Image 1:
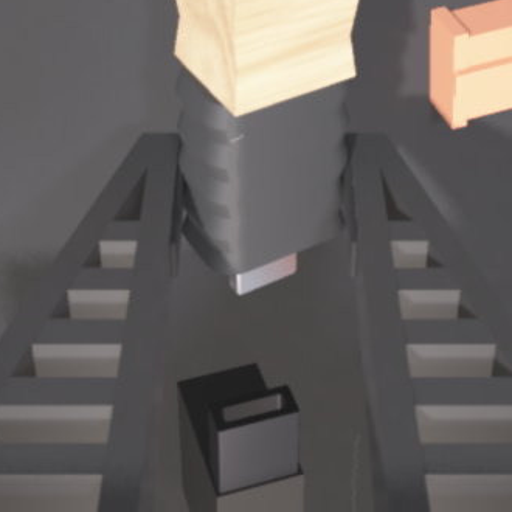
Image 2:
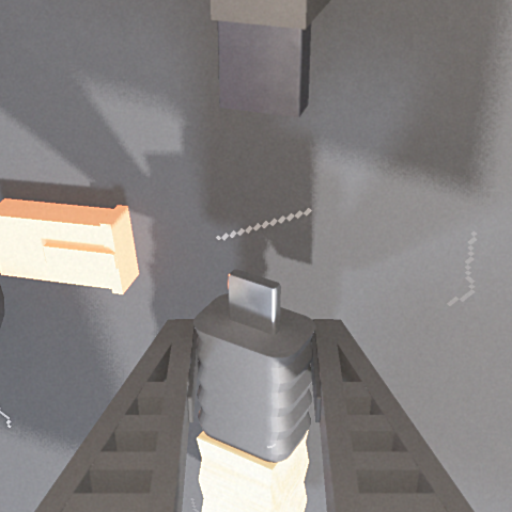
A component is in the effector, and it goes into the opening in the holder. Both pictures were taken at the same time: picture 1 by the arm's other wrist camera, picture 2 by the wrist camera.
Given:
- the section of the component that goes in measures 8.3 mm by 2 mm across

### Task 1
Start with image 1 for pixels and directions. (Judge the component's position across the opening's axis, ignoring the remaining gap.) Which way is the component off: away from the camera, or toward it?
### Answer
toward
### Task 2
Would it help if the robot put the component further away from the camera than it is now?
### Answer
Yes
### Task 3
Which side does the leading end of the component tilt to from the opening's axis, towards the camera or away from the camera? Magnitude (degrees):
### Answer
0°
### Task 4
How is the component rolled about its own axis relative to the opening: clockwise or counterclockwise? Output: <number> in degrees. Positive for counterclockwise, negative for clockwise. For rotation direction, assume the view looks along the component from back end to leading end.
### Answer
12
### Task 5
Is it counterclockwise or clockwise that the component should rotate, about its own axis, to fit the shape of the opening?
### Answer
clockwise
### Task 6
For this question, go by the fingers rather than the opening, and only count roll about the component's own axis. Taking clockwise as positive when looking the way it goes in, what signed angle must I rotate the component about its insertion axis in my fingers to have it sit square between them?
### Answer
30°
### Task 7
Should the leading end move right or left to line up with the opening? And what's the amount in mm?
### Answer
left, 1.3 mm
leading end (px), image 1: [263, 278]
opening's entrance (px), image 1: [253, 407]
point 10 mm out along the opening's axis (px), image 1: [253, 353]
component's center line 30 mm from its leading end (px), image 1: [263, 65]
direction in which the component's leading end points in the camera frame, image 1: [0.00, 0.85, 0.53]
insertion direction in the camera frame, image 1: [0.00, 0.85, 0.53]
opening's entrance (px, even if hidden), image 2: [264, 105]
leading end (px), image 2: [254, 278]
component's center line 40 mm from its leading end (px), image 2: [254, 471]
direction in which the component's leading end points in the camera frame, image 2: [0.00, -0.85, -0.53]
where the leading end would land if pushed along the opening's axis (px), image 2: [254, 115]
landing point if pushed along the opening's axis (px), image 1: [263, 428]
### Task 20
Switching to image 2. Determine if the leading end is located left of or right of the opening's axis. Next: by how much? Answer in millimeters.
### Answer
left, 1.3 mm
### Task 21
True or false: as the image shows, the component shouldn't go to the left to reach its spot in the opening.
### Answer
True
